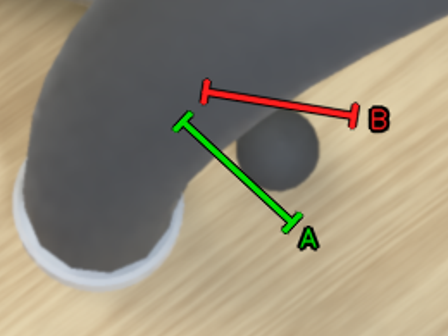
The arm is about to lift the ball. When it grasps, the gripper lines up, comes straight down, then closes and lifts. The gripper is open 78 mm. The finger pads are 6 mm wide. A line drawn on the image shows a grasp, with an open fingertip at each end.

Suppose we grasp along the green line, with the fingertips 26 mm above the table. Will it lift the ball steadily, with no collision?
No.
